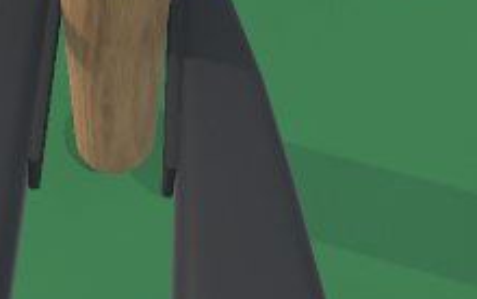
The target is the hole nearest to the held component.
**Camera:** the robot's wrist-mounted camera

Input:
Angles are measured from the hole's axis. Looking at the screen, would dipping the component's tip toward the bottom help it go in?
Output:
No
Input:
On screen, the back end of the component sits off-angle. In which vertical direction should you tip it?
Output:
Down
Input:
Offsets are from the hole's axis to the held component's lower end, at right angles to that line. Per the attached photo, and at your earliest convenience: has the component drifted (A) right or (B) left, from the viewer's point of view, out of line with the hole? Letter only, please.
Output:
A
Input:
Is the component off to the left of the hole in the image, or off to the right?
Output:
It's off to the right.
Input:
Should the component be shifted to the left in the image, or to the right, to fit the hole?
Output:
It should be shifted to the left.
